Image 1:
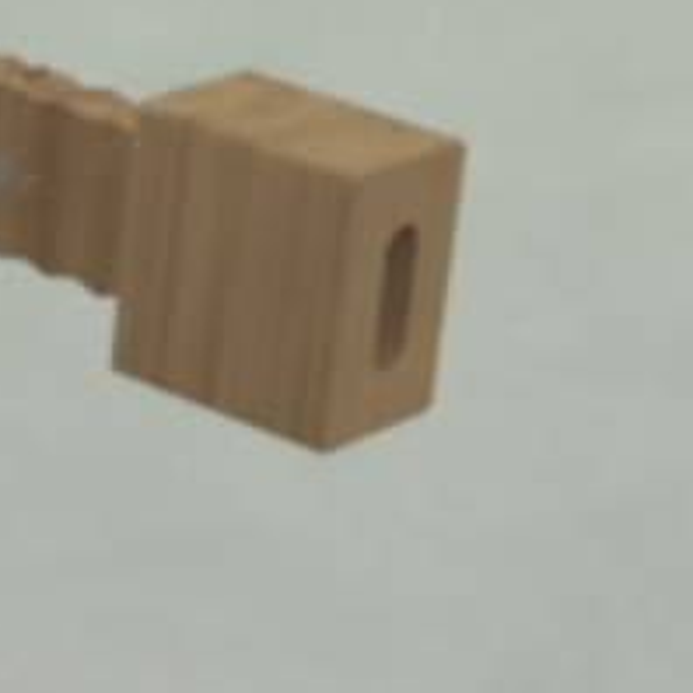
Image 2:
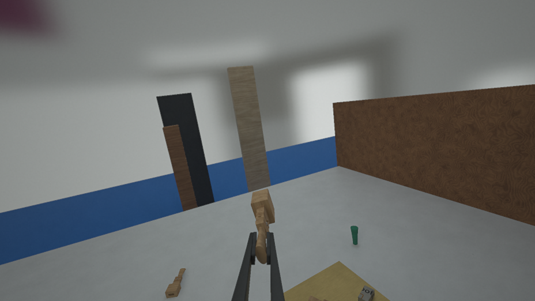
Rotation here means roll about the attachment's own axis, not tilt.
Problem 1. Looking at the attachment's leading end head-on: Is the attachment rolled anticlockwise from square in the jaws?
no

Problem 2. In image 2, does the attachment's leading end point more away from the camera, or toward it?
away
